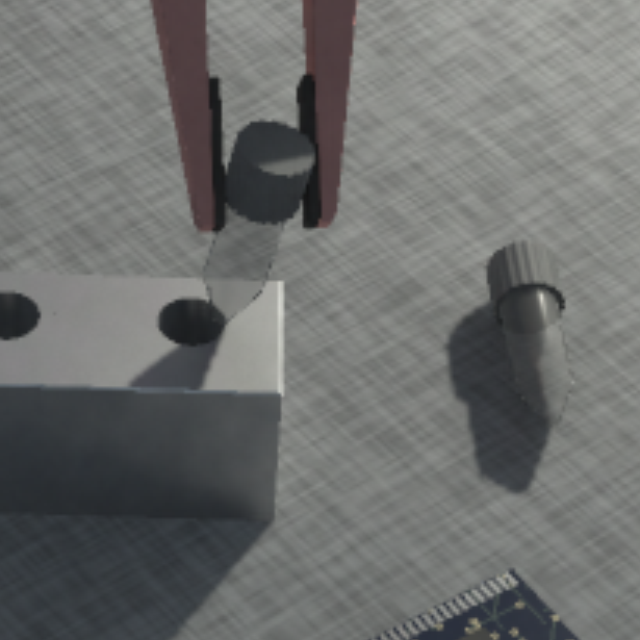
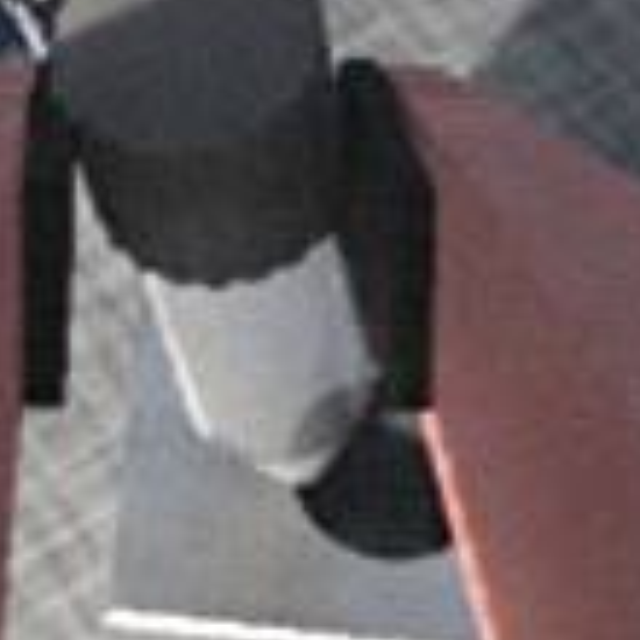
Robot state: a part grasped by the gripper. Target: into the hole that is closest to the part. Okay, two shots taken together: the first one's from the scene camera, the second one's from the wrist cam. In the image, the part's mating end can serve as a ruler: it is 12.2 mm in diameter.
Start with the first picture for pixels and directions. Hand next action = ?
Swing the part's back end 11.1° left, pivoting on its lower end. Move the part 5.8 mm left and 0.7 mm towards the camera. Then slide it straight in.
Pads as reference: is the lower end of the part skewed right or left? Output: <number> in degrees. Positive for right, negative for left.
-11.1
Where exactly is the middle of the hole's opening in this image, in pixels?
(191, 321)
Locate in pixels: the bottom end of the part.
(221, 318)
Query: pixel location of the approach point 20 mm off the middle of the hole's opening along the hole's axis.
(193, 247)
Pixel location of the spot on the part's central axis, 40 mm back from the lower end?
(268, 170)
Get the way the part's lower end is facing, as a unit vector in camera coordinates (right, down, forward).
[-0.24, 0.68, 0.69]
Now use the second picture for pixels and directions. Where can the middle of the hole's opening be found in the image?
(389, 467)
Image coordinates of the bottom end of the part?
(302, 463)
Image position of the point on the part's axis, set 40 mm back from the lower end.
(202, 103)
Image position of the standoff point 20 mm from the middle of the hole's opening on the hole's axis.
(416, 304)
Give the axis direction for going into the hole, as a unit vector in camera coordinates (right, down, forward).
[0.01, 0.70, 0.71]
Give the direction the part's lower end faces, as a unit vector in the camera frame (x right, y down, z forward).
[0.21, 0.70, 0.69]
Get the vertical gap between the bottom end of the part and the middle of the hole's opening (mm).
0.4 mm
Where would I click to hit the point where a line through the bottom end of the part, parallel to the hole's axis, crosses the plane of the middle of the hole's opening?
(301, 466)
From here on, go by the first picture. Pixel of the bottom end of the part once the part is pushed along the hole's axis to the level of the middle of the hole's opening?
(221, 320)
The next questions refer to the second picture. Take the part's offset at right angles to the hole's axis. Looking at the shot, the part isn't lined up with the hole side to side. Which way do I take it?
Right
